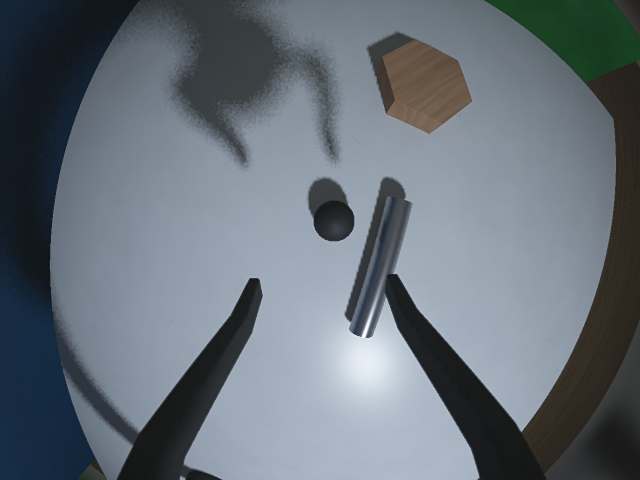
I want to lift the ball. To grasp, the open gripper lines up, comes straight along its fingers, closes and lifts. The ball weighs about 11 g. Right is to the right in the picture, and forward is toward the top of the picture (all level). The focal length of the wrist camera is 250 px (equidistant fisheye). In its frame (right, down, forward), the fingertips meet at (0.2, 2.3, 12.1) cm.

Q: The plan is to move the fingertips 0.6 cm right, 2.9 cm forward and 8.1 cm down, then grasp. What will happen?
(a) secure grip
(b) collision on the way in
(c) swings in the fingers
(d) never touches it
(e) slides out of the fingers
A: a

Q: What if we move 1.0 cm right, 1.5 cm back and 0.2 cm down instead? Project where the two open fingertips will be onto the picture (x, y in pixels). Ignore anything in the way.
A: (282, 314) and (400, 309)

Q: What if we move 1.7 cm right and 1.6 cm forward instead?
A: (294, 257) and (419, 252)

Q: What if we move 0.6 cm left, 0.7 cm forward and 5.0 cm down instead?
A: (269, 257) and (359, 255)

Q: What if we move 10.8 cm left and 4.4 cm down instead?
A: (147, 264) and (212, 264)

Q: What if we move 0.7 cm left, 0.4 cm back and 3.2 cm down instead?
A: (262, 279) and (361, 277)

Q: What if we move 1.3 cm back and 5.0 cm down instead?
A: (278, 285) and (367, 282)

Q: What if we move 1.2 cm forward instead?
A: (260, 265) and (386, 261)

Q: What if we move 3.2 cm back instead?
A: (265, 344) and (381, 341)
